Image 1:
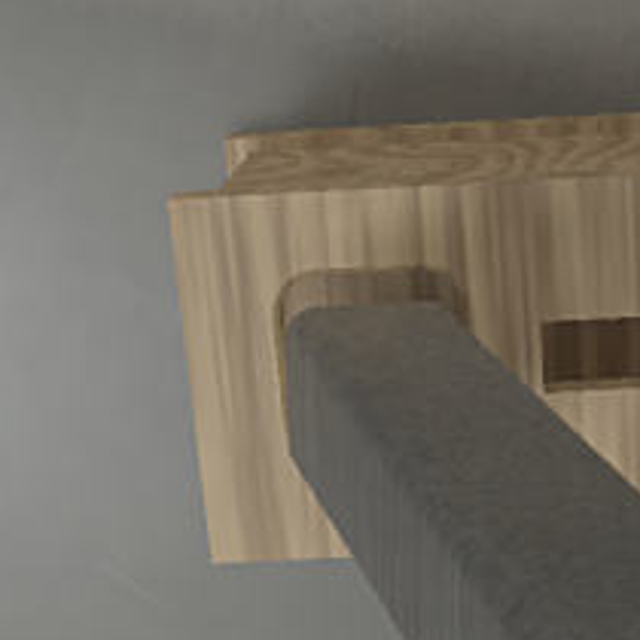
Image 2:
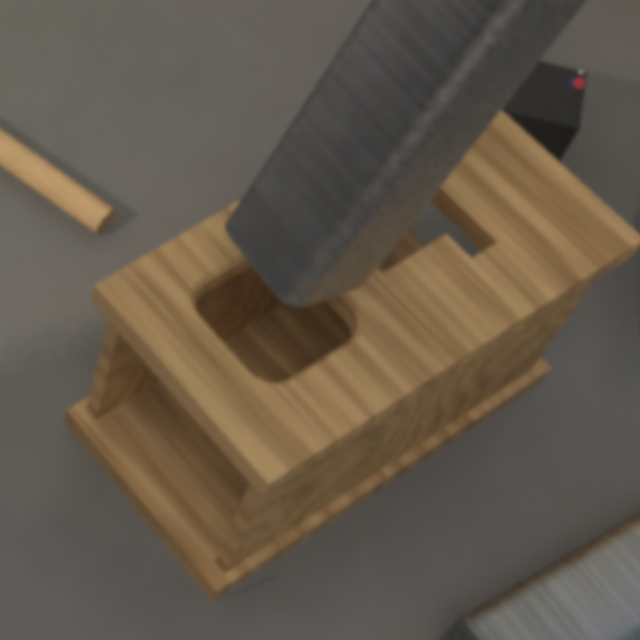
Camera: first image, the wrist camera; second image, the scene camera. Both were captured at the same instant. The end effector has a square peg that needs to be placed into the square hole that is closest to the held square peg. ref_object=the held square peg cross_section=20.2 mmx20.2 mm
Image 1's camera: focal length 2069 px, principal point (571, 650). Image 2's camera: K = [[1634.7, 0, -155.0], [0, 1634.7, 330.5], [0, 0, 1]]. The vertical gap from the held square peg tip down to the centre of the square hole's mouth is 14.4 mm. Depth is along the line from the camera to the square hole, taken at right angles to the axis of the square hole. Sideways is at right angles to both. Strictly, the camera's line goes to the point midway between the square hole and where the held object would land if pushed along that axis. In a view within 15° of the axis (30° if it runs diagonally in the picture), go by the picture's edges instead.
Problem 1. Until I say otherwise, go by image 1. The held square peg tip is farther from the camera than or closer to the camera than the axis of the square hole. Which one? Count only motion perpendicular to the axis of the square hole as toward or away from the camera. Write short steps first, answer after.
Image 1: tip at (370, 385), square hole at (376, 365)
Image 2: tip at (292, 257), square hole at (277, 309)
Let g be the gap along the axis, d the offset away from image 1's camera, and s the offset to the right in image 1
s ≈ -0.1 mm
In image 1 it looks 2.5 mm out along the axis: 0.27 g + 0.96 d = 2.5
In image 2 it looks 9.1 mm out along the axis: 0.57 g - 0.65 d + 0.5 s = 9.1
Solving: g = 14.4 mm, d = -1.4 mm
So: Closer
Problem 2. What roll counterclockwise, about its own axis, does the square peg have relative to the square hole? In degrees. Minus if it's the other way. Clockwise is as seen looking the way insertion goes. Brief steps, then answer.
Across its tip, its midline runs from (295, 390) to (443, 381)
Matched to the square hole, that would run from (295, 396) to (443, 376)
So it's rolled about 4° clockwise
So: -4
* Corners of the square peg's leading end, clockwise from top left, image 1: (292, 315), (443, 307), (443, 452), (297, 463)
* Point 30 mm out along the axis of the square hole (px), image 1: (355, 435)
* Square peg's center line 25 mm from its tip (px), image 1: (421, 449)
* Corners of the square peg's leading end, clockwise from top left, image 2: (222, 230), (297, 207), (361, 283), (287, 309)
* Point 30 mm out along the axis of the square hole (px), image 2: (317, 209)
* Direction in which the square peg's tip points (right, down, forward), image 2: [-0.26, 0.61, 0.75]
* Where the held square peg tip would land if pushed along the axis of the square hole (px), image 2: (273, 303)
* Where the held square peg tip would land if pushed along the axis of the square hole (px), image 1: (379, 354)
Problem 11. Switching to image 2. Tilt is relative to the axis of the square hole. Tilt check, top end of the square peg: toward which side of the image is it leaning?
Right
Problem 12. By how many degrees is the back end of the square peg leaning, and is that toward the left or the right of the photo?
11°, toward the right.
